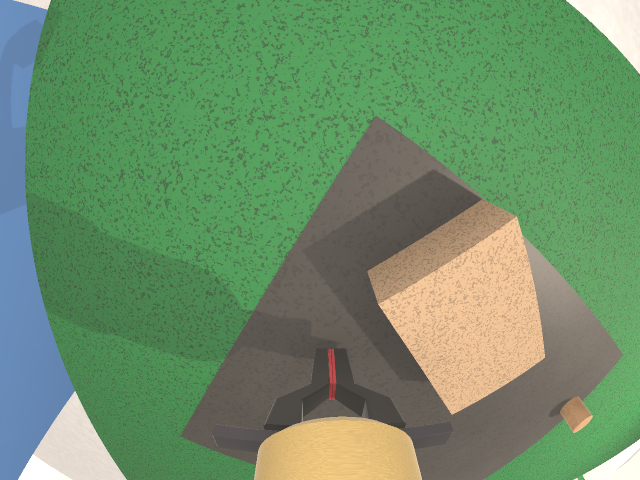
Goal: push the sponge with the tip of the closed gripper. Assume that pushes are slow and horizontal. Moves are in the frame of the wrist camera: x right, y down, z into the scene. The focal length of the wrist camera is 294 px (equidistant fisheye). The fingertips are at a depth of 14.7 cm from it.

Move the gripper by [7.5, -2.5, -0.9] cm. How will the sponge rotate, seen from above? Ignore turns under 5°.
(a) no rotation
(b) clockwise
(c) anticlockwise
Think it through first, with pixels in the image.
The push goes from [330, 357] to [471, 310].
In the image, it goes mostly right.
The center of mass is at [472, 322]. Projected to the push's height, it's at [464, 312].
The push's line passes through the center of mass.
Pushing right, through the center of mass, slides it with almost no turn.
Answer: a
